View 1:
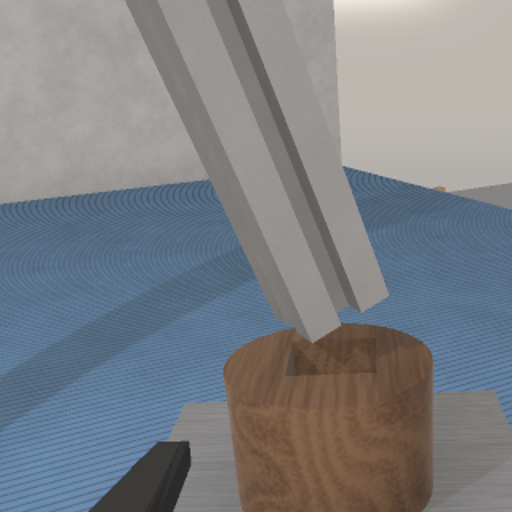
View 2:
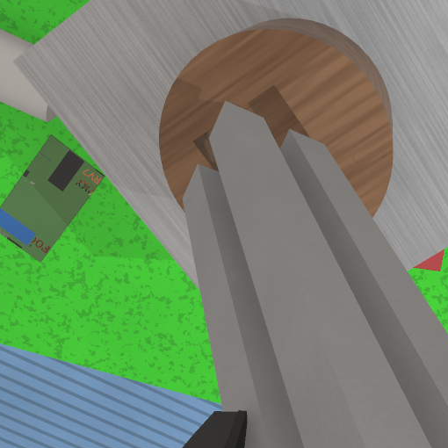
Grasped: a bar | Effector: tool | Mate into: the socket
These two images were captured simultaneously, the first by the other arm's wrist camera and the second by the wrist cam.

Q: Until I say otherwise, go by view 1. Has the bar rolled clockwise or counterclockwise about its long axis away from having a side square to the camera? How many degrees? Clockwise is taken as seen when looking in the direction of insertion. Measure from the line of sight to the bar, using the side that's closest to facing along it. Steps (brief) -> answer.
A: Across its tip, its midline runs from [292, 328] to [366, 283]
Square to the camera, that would run from [288, 323] to [371, 288]
So it's rolled about 18° counterclockwise
Final answer: 18° counterclockwise
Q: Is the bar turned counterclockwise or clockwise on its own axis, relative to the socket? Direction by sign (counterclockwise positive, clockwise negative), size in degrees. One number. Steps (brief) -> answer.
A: Across its tip, its midline runs from [292, 328] to [366, 283]
Matched to the socket, that would run from [287, 319] to [372, 292]
So it's rolled about 29° counterclockwise
Final answer: 29
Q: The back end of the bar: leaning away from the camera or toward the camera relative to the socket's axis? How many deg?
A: 9° toward
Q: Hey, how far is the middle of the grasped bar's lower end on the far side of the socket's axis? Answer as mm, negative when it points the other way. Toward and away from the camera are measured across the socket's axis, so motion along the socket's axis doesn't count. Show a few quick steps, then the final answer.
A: View 1: tip at [329, 305], socket at [333, 355]
View 2: tip at [254, 171], socket at [263, 156]
Let g be the gap along the axis, d the offset away from view 1's camera, and s the offset to the right in view 1
s ≈ 0.0 mm
In view 1 it looks 16.7 mm out along the axis: 0.92 g + 0.4 d = 16.7
In view 2 it looks 4.9 mm out along the axis: 0.27 g + 0.91 d - 0.3 s = 4.9
Solving: g = 18.2 mm, d = 0.0 mm
Final answer: 0.0
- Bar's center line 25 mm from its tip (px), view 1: [302, 240]
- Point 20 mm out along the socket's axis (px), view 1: [329, 300]
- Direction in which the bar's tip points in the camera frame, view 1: [0.32, 0.79, 0.53]
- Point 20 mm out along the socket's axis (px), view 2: [252, 173]
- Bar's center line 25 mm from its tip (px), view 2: [269, 208]
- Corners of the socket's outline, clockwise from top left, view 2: [192, 141], [274, 84], [333, 171], [253, 222]
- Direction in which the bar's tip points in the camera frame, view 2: [-0.30, -0.53, 0.79]
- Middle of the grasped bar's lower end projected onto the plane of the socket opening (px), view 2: [263, 156]
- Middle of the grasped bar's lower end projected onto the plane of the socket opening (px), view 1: [333, 355]
